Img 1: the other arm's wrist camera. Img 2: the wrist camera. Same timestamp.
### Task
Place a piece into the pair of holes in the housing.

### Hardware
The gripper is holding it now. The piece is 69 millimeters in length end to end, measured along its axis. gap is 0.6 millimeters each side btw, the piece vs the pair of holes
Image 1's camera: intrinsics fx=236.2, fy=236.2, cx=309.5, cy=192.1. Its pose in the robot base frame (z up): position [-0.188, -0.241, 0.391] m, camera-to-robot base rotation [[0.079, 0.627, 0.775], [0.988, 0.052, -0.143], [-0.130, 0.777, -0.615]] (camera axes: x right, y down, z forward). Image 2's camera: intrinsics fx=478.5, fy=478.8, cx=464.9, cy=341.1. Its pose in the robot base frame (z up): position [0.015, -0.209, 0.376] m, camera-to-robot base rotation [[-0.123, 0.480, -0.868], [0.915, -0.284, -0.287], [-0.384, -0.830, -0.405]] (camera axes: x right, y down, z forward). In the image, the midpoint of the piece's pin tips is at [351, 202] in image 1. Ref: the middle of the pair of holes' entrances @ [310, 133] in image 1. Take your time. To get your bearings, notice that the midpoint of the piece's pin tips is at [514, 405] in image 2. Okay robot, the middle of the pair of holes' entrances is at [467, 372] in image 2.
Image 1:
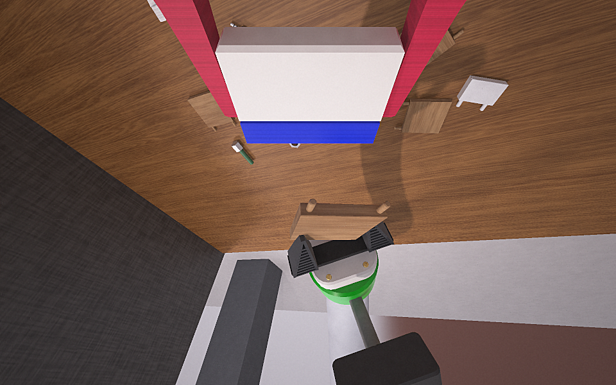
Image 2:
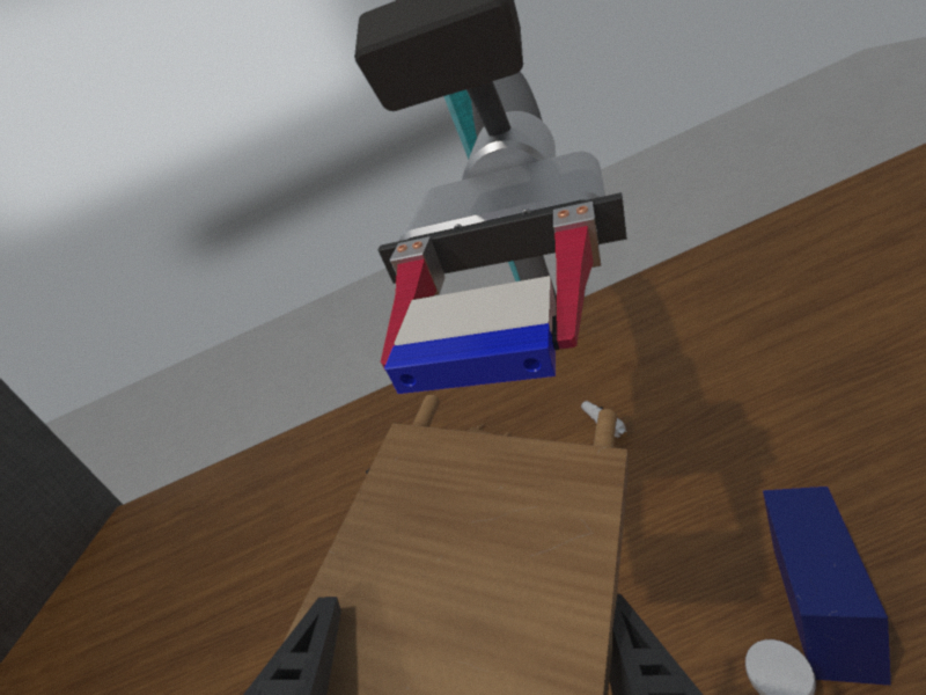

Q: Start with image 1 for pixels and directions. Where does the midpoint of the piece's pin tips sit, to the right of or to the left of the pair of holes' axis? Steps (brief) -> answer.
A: Leading end at [351, 202], pair of holes at [310, 133]
Gap along the axis ≈ 35.1 mm
Pushed straight in, it lands at [364, 166]
Its miss has a component of 58.6 px to the right
Scale that way ≈ 2.24 px/mm
Offset = 58.6 / 2.24 = 26.2 mm
Final answer: right
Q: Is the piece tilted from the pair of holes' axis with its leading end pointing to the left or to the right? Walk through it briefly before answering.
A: Leading end at [351, 202]
50 mm back along its center line: [328, 228]
If it were straight, that would be at [341, 232]
The difference has a component of 12.9 px to the left
At about 1.35 px/mm, that's 12.9 / 1.35 = 9.6 mm
Its back end leans asin(9.6 / 50) = 11° that way, so its leading end points to the right
Final answer: right
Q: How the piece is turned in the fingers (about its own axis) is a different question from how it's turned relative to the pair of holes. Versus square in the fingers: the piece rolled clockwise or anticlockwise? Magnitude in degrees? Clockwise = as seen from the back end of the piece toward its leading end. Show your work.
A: Across its leading end, its midline runs from [309, 201] to [391, 203]
Square in the fingers, that would run from [311, 212] to [387, 194]
So it's rolled about 15° anticlockwise
Final answer: 15° anticlockwise
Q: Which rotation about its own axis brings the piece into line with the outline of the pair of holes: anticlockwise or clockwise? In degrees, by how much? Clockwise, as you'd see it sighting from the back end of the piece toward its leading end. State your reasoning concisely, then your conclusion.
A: Across its leading end, its midline runs from [309, 201] to [391, 203]
Matched to the pair of holes, that would run from [309, 199] to [391, 205]
So it's rolled about 3° clockwise
Final answer: 3° anticlockwise
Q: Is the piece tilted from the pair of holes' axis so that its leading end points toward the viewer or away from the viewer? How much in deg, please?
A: 2° toward
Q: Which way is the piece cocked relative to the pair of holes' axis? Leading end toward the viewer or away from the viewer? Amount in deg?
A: 2° toward
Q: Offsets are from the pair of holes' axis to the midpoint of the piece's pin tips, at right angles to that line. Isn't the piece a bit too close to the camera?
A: Yes
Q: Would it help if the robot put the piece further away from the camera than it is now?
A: Yes
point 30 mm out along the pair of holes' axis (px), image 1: [310, 169]
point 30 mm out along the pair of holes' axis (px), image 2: [451, 444]
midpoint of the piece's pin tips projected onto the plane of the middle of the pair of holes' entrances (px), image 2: [522, 318]
